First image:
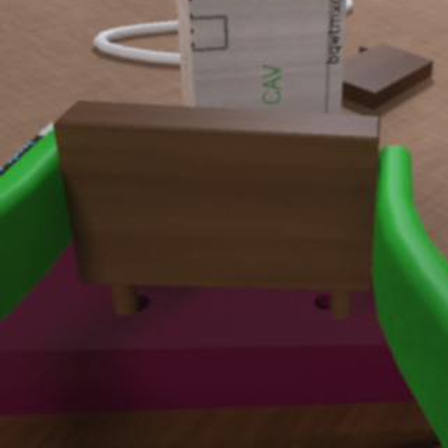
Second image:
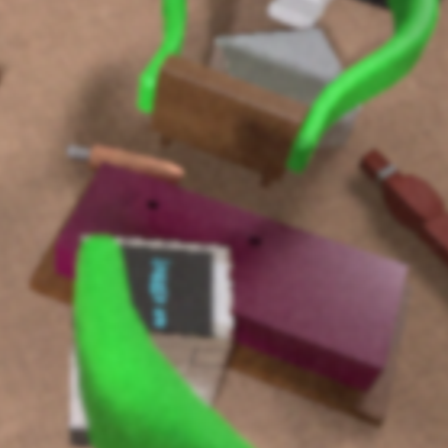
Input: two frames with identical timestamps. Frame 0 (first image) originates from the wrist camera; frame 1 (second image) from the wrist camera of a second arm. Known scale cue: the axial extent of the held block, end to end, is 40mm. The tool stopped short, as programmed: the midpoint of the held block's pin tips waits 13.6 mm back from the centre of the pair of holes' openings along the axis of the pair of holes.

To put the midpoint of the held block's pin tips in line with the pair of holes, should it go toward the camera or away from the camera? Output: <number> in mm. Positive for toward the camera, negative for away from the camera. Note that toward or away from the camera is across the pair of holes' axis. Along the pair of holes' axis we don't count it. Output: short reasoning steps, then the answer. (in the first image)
The first image: lower end at (235, 311), pair of holes at (233, 302)
The second image: lower end at (214, 164), pair of holes at (202, 222)
Let g be the gap along the axis, d the offset away from the first image's camera, and s the offset to the right in the first image
s ≈ 0.3 mm
In the first image it looks -1.7 mm out along the axis: 0.73 g + 0.68 d = -1.7
In the second image it looks 21.7 mm out along the axis: 0.62 g - 0.78 d - 0.01 s = 21.7
Solving: g = 13.6 mm, d = -17.1 mm
Final answer: -17.1
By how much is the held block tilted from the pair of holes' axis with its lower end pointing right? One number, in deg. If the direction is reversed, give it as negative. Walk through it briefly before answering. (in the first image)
Lower end at (235, 311)
30 mm back along its center line: (229, 173)
If it were straight, that would be at (231, 177)
The difference has a component of 2.2 px left
At about 6.27 px/mm, that's 2.2 / 6.27 = 0.4 mm
Its upper end leans asin(0.4 / 30) = 1° that way, so its lower end points right
Final answer: 1
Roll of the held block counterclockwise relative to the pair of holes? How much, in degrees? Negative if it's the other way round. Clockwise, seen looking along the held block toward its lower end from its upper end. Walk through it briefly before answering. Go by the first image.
Across its lower end, its midline runs from (115, 309) to (351, 314)
Matched to the pair of holes, that would run from (112, 314) to (352, 309)
So it's rolled about 4° clockwise
Final answer: -4
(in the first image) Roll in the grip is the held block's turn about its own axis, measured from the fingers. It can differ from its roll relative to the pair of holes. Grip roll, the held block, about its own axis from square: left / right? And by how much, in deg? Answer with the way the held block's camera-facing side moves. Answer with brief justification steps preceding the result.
Across its lower end, its midline runs from (115, 309) to (351, 314)
Square in the fingers, that would run from (115, 309) to (351, 314)
So it's rolled about 0°
Final answer: 0°
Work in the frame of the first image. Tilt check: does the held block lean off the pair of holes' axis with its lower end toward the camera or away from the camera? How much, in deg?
toward, 3°
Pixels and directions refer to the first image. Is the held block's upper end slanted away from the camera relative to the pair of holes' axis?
yes
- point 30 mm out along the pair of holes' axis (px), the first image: (229, 188)
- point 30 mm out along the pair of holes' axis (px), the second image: (215, 168)
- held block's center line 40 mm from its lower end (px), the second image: (233, 86)
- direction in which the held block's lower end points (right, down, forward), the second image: [-0.04, 0.60, 0.80]
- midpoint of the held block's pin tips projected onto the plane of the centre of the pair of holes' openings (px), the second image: (209, 188)
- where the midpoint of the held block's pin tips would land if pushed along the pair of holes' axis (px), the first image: (237, 363)
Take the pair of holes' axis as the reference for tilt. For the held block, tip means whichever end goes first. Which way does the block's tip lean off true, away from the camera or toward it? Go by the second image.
Away
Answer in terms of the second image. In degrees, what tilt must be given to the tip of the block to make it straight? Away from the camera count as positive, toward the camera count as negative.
-3°
